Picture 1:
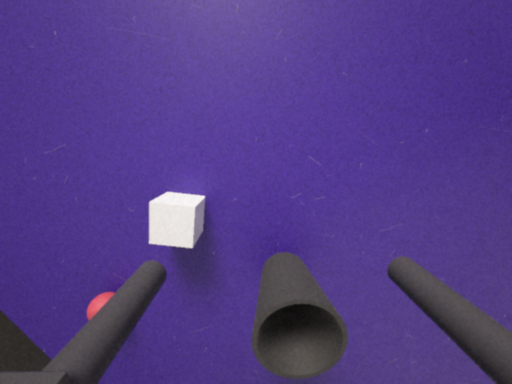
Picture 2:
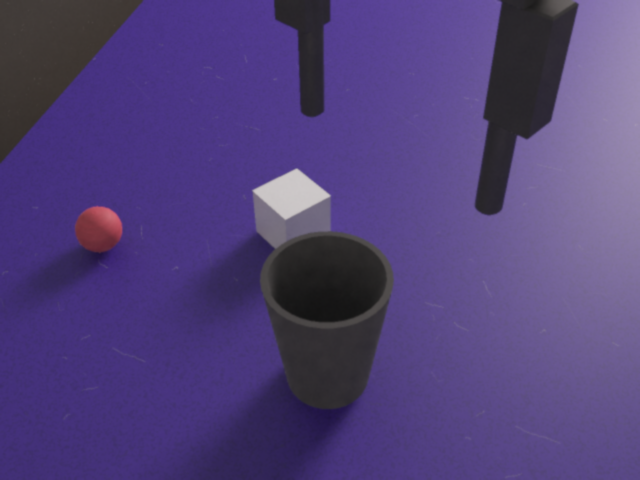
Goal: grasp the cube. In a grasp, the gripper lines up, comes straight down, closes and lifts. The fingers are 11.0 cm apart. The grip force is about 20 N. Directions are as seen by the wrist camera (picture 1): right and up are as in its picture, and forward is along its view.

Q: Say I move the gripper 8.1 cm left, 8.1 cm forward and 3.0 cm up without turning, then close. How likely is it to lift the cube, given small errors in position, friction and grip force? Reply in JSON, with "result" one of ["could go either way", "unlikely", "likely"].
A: {"result": "likely"}

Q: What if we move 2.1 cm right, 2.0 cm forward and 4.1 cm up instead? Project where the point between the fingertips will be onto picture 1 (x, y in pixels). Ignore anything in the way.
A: (308, 189)

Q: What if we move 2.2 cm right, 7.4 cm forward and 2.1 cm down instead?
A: (293, 262)

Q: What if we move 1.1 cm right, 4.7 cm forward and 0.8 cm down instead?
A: (286, 257)

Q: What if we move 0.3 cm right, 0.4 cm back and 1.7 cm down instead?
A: (283, 306)
